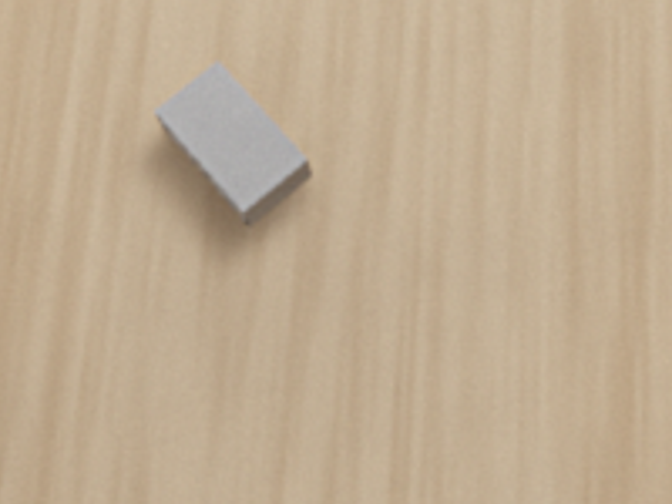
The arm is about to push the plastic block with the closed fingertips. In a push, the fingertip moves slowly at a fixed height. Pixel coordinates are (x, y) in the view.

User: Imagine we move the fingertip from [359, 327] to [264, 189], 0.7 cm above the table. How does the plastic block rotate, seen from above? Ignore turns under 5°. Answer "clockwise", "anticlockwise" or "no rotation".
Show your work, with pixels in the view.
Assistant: In the view, it goes mostly up.
The center of mass is at [233, 143].
The push's line passes through the center of mass.
Pushing up, through the center of mass, slides it with almost no turn.
Answer: no rotation
